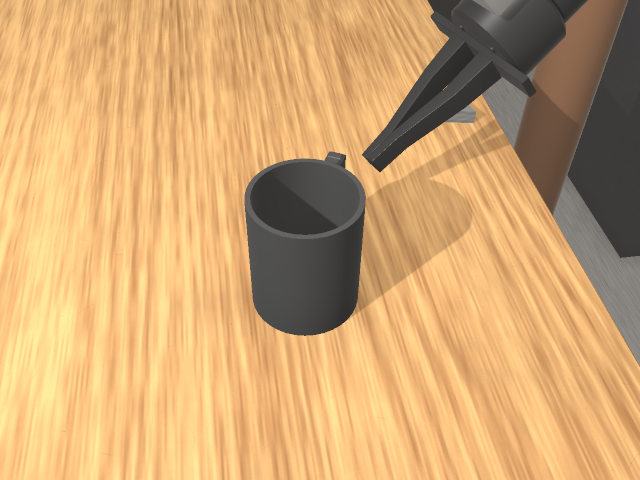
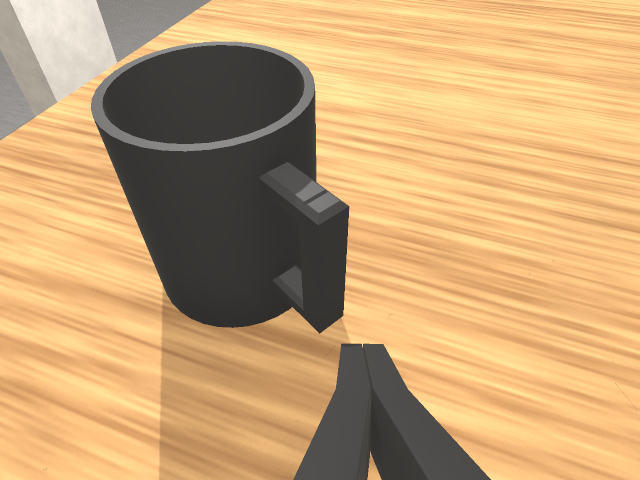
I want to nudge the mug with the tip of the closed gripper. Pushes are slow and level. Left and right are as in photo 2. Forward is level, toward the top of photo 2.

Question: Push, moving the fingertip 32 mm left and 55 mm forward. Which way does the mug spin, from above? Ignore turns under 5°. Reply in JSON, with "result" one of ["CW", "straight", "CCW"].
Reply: {"result": "straight"}

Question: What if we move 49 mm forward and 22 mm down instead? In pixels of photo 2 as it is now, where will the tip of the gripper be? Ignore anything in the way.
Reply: [350, 282]

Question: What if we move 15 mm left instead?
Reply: [308, 371]

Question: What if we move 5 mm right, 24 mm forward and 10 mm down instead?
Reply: [369, 318]

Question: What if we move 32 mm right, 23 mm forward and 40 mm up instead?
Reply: [494, 207]

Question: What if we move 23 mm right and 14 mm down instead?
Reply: [437, 392]

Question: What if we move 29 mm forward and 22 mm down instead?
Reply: [353, 326]

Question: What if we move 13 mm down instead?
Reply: [359, 392]
